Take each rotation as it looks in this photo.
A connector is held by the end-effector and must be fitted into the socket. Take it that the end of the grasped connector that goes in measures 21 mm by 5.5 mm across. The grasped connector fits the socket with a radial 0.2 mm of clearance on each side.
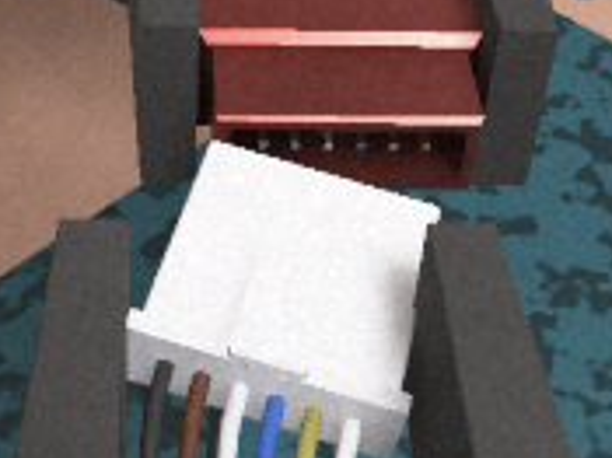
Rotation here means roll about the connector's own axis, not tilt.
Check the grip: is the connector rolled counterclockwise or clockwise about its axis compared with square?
clockwise
